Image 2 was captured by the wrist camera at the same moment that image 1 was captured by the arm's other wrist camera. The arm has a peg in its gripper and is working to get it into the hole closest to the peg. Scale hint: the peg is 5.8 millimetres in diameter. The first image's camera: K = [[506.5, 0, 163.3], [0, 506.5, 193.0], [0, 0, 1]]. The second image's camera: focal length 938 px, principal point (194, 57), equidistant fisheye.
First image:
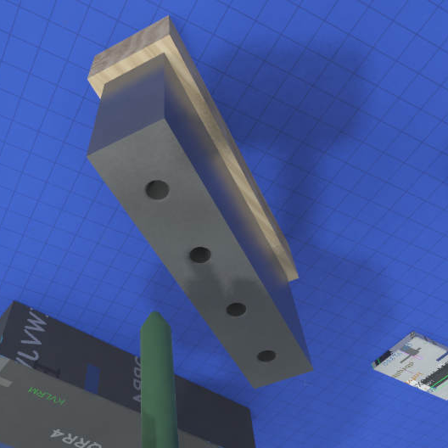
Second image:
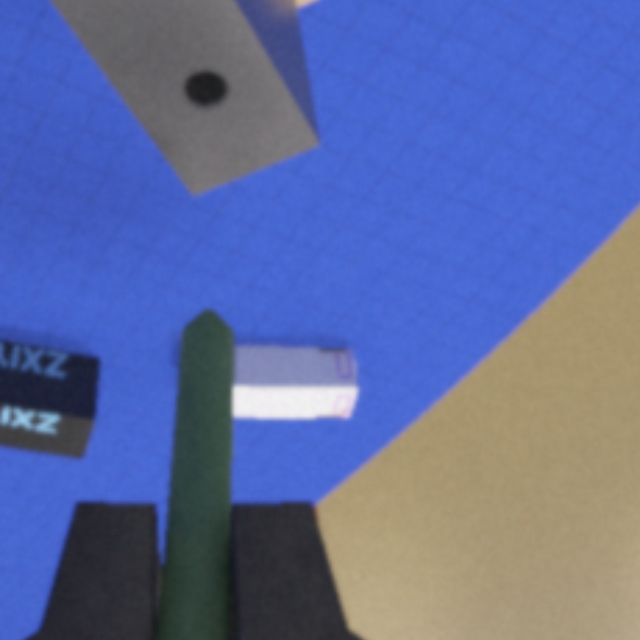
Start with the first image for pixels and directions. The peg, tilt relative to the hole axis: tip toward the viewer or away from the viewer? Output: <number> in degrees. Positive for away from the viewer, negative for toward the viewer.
-8
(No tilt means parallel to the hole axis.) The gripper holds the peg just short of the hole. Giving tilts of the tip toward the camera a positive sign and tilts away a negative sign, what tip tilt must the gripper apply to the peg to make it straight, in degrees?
-8°
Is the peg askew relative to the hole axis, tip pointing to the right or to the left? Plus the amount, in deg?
left, 3 degrees
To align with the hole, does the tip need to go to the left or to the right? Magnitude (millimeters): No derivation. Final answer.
0.0 mm
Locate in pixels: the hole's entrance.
(157, 191)
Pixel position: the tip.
(155, 314)
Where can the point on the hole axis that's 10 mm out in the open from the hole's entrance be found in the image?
(156, 214)
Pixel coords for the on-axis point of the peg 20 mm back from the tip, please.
(159, 419)
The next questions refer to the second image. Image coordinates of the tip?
(209, 314)
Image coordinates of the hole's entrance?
(205, 90)
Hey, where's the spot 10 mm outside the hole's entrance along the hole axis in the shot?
(206, 134)
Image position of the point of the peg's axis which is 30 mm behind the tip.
(197, 542)
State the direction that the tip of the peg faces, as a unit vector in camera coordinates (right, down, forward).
[0.04, -0.45, 0.89]
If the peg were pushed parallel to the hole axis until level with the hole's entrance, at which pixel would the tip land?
(205, 89)
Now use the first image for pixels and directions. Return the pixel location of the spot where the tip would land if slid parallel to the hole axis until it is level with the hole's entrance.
(157, 191)
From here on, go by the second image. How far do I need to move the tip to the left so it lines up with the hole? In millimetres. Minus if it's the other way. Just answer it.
0.0
